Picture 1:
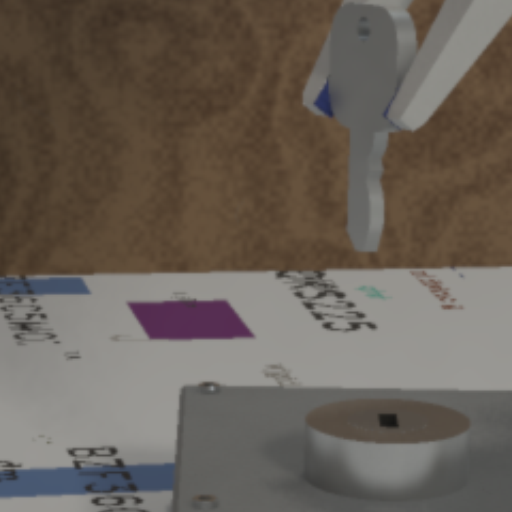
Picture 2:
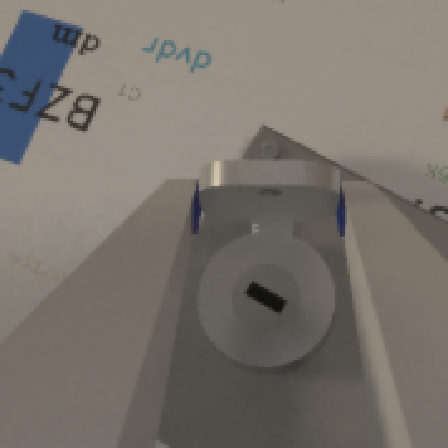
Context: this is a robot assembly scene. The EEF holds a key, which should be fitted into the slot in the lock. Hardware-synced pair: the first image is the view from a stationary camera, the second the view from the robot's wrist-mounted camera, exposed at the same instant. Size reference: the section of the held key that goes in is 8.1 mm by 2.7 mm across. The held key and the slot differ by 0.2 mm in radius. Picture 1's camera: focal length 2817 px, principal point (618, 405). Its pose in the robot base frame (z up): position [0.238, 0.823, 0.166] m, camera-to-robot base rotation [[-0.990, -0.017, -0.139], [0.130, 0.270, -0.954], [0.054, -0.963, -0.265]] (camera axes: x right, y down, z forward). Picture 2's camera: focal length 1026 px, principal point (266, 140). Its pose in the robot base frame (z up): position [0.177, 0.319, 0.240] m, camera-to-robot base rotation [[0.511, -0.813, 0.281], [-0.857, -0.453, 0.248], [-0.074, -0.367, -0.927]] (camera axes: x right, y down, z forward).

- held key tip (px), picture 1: (366, 250)
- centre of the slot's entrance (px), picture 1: (388, 420)
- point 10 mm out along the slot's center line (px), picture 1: (390, 364)
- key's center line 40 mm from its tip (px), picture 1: (373, 12)
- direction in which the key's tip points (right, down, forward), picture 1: [-0.05, 0.98, 0.18]
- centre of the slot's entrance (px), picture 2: (266, 297)
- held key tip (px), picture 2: (268, 238)
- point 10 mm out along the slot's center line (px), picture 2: (262, 286)
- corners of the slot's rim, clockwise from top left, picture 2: (252, 280), (287, 301), (280, 314), (244, 293)
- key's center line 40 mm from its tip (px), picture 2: (269, 174)
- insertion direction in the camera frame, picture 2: [0.07, 0.37, 0.93]
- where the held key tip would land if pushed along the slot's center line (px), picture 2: (278, 278)
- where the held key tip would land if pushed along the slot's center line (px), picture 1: (360, 419)
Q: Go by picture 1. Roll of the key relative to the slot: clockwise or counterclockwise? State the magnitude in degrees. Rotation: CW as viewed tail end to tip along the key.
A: counterclockwise, 30°
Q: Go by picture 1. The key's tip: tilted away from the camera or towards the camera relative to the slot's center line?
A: towards
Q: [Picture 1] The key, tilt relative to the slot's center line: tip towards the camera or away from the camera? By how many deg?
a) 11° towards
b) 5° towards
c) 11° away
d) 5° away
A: b
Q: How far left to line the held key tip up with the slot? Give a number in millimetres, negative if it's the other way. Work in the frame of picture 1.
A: -5
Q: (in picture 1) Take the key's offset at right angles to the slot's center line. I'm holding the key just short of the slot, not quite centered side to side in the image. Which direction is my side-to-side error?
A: Leftward.
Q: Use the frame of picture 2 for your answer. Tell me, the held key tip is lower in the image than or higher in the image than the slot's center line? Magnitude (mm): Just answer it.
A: higher, 4 mm
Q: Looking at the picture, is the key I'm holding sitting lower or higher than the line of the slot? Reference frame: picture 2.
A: higher
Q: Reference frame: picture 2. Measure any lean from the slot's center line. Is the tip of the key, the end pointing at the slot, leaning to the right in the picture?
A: No
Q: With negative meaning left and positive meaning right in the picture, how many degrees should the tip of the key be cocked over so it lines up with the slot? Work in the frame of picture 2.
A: 4°
